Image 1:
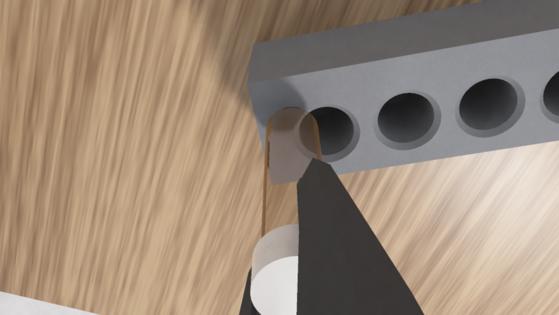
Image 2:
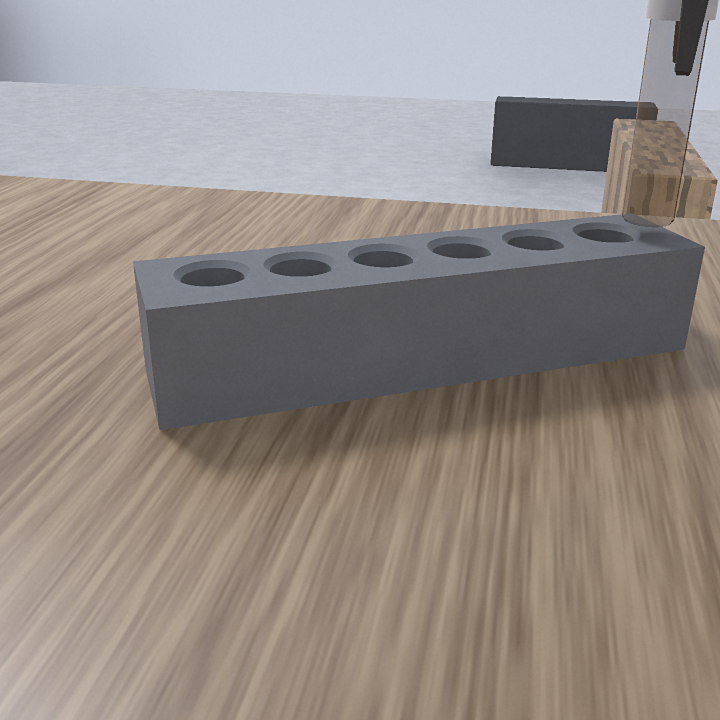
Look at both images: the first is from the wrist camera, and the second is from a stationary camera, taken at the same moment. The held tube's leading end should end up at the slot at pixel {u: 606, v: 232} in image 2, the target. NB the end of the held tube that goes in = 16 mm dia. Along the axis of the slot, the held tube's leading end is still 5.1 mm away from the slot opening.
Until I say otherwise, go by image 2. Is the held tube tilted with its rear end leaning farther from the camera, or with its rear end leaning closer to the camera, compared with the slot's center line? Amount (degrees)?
Closer, 1°

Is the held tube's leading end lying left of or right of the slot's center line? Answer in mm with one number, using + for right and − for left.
12.0
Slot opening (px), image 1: [326, 134]
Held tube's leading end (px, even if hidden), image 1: [291, 129]
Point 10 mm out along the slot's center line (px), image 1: [328, 150]
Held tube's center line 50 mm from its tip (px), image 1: [296, 231]
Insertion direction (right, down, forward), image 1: [0.01, -0.52, 0.85]
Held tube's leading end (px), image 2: [647, 220]
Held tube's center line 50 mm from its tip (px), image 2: [674, 53]
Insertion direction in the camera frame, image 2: [-0.01, 0.90, 0.44]
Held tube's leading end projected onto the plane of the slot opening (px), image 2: [645, 235]
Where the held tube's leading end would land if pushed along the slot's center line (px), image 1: [291, 121]
